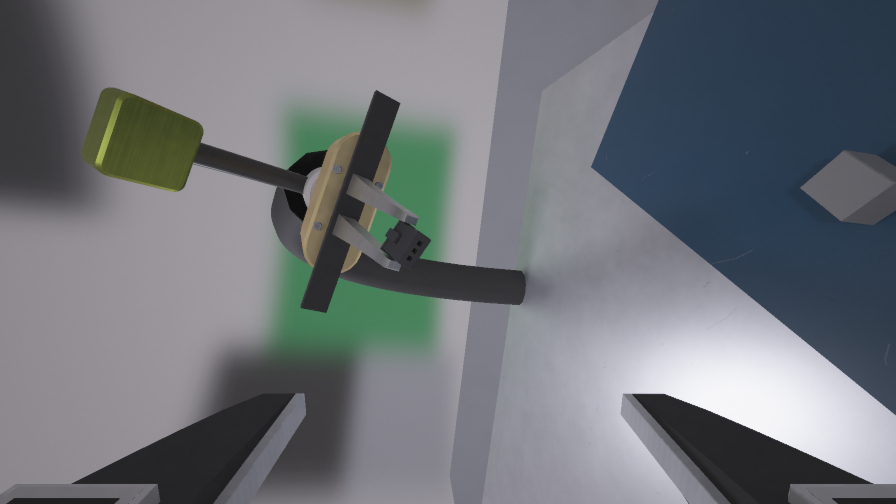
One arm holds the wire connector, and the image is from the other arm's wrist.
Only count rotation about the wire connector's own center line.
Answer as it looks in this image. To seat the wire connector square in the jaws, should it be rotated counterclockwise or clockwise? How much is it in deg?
15° counterclockwise
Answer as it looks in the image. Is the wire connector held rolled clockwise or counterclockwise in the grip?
Clockwise
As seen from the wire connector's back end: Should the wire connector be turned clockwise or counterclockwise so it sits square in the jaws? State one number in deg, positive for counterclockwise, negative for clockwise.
-15
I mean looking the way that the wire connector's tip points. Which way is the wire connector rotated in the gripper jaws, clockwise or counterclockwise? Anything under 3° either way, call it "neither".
Counterclockwise
